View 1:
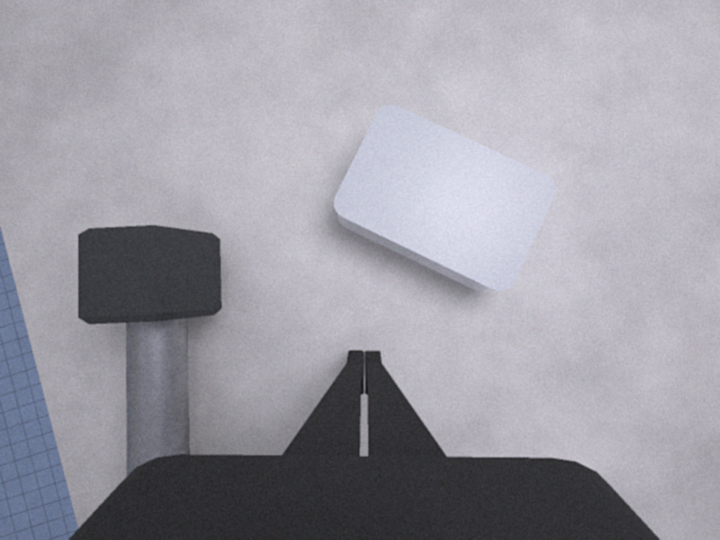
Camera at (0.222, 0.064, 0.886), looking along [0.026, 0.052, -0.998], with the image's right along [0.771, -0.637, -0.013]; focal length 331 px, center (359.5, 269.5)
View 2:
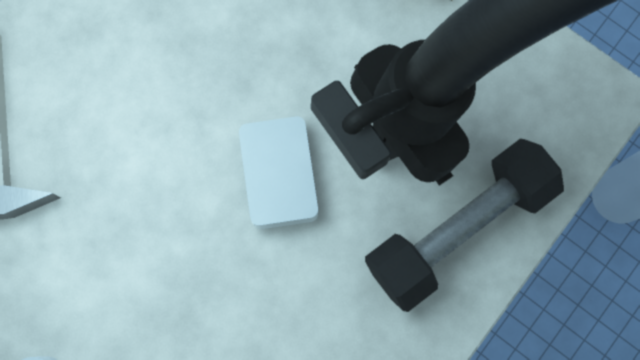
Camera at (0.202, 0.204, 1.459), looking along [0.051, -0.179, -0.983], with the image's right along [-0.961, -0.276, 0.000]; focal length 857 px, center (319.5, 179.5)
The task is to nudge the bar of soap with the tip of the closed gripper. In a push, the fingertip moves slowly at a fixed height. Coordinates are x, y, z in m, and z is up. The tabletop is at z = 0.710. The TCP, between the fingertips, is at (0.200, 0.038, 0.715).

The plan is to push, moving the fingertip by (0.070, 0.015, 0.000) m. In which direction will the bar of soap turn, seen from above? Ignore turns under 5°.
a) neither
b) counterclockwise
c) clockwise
b

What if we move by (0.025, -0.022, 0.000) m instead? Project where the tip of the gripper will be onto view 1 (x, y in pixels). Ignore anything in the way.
(429, 358)
